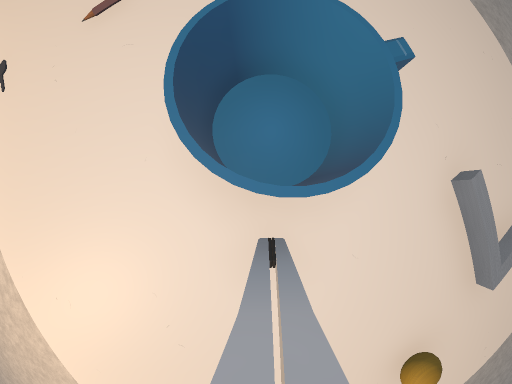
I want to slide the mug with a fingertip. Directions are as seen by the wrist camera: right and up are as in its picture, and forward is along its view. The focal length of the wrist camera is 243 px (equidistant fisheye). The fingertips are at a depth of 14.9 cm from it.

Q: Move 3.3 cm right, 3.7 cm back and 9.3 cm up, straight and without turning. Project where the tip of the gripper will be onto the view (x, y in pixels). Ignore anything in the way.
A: [337, 73]

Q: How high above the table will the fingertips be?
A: 4.6 cm

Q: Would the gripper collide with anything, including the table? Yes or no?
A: Yes

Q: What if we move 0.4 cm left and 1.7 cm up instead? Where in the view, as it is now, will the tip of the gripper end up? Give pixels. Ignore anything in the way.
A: [265, 214]
